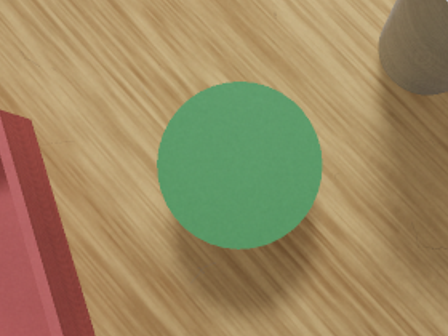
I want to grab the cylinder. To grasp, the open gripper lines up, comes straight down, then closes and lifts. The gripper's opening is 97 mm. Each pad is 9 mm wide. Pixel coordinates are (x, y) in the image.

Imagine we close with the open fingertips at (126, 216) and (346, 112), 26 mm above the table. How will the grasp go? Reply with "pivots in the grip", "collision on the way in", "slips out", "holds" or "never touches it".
holds
